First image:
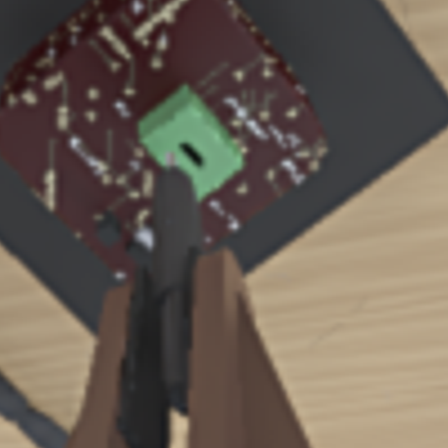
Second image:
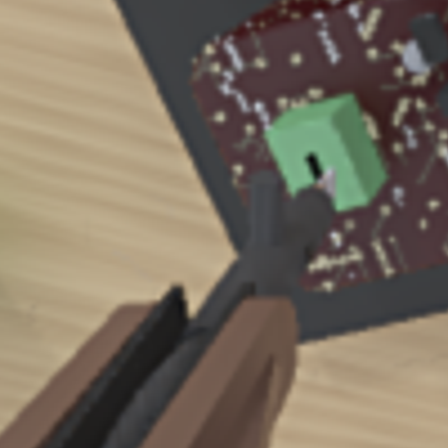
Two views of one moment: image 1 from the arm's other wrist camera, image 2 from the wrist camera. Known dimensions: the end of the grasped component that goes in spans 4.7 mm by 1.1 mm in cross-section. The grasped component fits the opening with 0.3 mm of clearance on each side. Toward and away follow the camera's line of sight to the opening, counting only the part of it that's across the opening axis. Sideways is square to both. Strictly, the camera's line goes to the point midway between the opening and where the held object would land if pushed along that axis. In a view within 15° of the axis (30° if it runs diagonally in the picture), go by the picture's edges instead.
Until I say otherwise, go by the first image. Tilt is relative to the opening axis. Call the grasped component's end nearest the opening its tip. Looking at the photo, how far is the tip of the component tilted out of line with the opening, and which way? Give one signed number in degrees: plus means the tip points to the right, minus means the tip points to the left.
3°
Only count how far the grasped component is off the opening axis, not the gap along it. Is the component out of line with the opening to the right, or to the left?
left
